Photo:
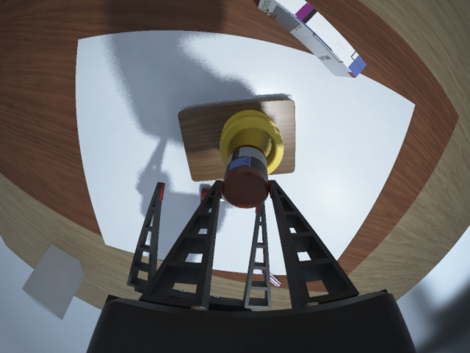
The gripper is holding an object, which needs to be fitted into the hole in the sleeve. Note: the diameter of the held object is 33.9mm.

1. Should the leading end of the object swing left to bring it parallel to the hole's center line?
yes

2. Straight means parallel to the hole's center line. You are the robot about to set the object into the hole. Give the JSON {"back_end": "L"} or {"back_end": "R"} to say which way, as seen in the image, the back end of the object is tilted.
{"back_end": "L"}

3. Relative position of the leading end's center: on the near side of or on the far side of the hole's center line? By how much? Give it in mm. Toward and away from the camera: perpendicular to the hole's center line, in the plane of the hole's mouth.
5 mm to the far side

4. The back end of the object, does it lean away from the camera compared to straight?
Yes

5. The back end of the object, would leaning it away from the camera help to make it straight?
No
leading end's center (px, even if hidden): x=247, y=160
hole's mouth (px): x=252, y=151
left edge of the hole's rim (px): x=228, y=154
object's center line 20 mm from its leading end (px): x=246, y=173
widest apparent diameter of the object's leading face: 33 px
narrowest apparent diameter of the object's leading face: 29 px
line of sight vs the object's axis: 30 deg
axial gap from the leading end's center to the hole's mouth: 7 mm
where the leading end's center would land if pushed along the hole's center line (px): x=247, y=157
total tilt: 8 deg
